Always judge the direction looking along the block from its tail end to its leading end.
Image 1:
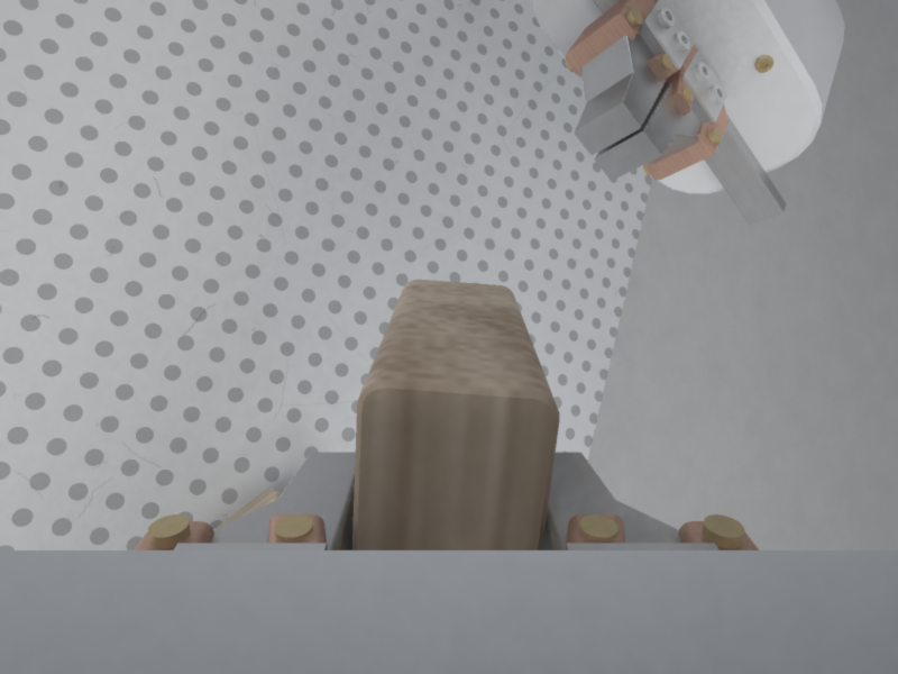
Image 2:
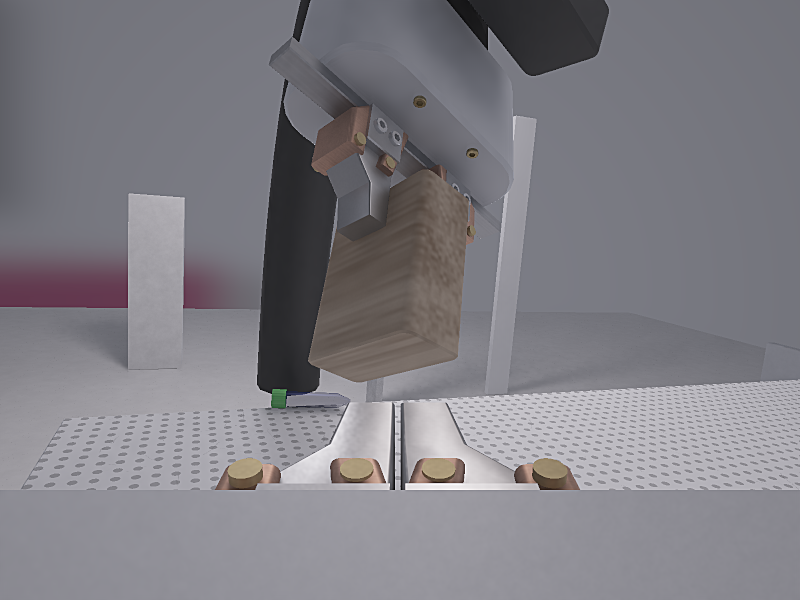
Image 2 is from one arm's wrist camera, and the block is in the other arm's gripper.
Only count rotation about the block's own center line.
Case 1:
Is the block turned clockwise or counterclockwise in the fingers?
clockwise
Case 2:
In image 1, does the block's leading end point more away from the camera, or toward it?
away
